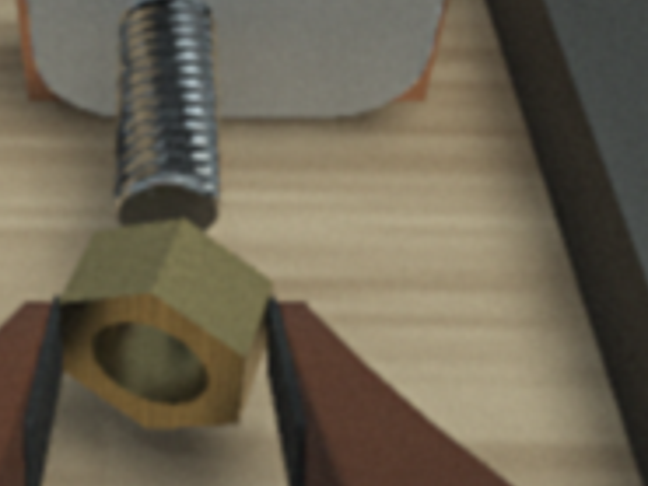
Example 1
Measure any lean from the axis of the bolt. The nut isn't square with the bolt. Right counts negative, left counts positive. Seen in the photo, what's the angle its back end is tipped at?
19°

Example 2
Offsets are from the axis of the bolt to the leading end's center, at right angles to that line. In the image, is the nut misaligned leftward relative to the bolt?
No

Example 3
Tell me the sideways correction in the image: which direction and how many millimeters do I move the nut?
Left, 1.2 mm

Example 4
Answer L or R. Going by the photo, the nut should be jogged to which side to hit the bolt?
L

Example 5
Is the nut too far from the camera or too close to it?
Too far from the camera, by 1.4 mm.

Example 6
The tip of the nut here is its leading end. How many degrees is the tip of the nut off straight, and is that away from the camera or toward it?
9°, away from the camera

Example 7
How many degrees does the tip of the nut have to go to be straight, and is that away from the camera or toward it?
9°, toward the camera

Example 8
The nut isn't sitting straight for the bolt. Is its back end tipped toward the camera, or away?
Toward
